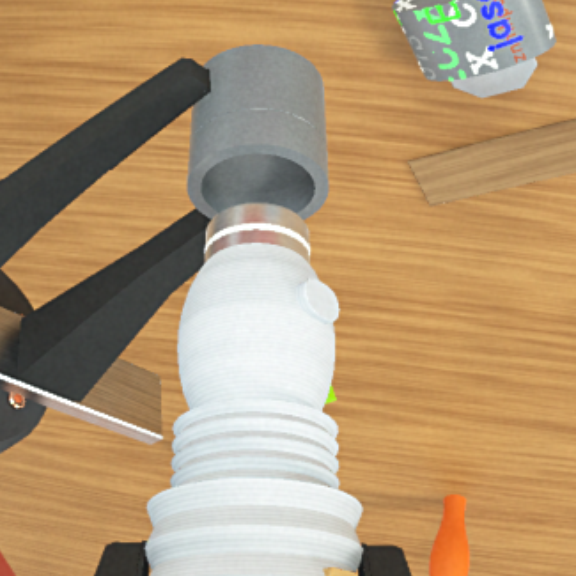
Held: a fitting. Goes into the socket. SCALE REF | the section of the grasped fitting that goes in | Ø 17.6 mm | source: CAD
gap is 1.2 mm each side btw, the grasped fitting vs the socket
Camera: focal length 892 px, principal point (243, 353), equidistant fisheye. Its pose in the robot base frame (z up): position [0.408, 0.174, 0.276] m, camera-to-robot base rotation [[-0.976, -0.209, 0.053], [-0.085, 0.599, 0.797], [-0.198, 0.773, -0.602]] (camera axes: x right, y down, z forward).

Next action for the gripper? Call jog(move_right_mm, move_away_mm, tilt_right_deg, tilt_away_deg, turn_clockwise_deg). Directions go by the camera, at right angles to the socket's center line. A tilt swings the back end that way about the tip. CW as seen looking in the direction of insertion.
jog(0.0, 0.0, 0, 0, 0)

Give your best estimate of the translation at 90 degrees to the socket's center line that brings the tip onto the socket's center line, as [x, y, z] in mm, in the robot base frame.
[0.0, 0.0, 0.0]

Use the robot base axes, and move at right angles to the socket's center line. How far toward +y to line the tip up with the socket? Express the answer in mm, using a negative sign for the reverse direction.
0.0

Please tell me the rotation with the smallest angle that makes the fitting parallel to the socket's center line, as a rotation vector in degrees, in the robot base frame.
[0, 0, 0]

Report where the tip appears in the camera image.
(257, 231)

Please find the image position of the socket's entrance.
(257, 189)

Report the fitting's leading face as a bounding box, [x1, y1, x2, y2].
[208, 202, 306, 257]

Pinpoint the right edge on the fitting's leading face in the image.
(306, 232)

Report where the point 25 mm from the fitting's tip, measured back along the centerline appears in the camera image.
(256, 363)

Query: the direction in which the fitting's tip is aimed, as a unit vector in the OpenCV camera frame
[0.02, -0.89, 0.45]

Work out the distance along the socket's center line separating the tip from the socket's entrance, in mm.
9.0

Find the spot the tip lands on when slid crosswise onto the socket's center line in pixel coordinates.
(257, 231)

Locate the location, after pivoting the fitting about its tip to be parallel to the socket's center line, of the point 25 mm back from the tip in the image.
(256, 363)

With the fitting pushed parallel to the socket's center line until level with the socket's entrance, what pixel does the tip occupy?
(257, 189)

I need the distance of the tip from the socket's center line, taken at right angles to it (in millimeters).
0.0
